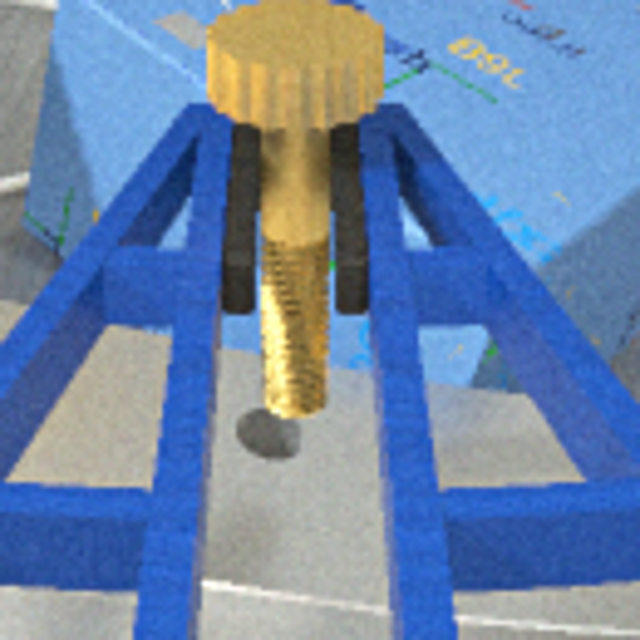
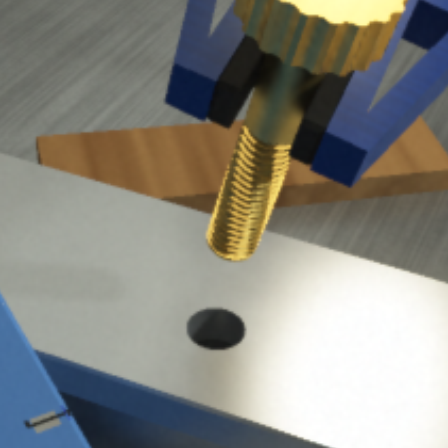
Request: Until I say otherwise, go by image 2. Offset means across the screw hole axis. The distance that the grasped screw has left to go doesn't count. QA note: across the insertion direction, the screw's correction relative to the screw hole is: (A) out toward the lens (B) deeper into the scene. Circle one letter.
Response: A

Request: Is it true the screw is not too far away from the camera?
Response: No

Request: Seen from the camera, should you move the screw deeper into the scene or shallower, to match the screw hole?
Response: Shallower

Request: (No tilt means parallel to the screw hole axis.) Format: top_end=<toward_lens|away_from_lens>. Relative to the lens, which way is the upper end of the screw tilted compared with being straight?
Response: top_end=toward_lens

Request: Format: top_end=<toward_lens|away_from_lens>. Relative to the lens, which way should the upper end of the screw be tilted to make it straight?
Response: top_end=away_from_lens

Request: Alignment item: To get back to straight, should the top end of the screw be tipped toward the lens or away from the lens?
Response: The top end should be tipped 10.3° away from the lens.

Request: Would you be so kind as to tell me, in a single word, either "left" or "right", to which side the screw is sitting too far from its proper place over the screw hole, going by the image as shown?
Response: right

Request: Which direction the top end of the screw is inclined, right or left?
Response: It is inclined to the right.

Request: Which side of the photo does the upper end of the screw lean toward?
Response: The right.
